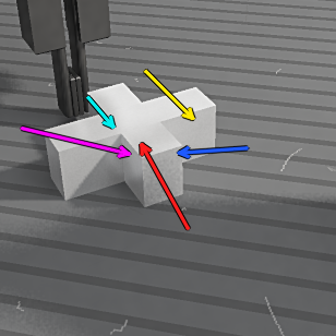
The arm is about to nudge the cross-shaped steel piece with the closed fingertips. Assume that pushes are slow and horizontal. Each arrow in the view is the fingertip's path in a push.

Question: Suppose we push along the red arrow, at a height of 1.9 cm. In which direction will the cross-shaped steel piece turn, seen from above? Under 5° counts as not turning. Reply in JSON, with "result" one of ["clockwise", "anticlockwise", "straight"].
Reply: {"result": "straight"}
